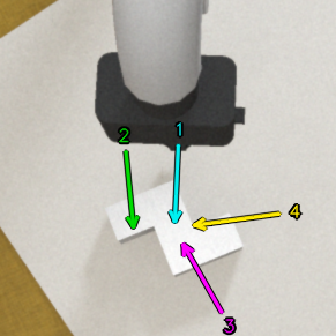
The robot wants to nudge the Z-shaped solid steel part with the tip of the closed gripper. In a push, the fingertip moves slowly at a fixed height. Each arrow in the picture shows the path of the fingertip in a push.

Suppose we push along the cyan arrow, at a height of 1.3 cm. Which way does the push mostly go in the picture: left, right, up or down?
down

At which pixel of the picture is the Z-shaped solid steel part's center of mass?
(174, 229)

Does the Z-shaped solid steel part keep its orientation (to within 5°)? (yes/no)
yes
